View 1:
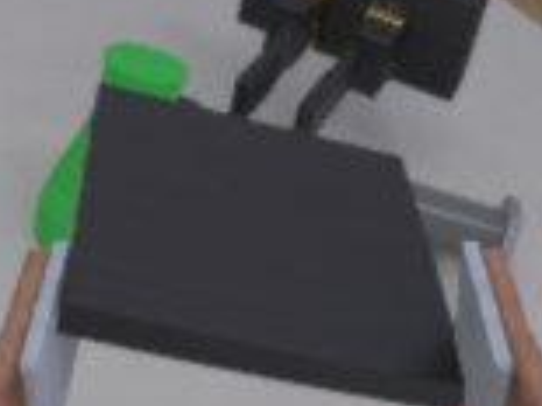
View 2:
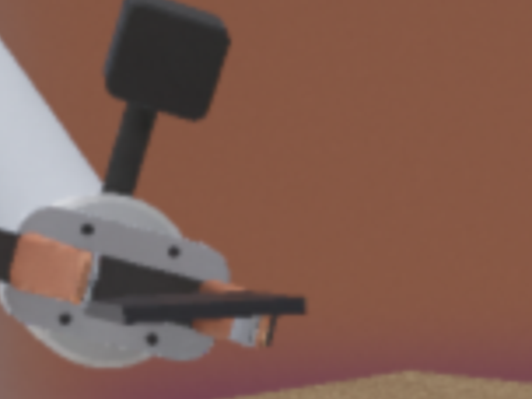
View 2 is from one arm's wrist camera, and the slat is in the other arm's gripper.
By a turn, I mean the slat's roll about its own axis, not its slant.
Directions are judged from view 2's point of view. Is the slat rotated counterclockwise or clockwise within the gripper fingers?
counterclockwise
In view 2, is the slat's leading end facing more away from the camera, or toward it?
toward
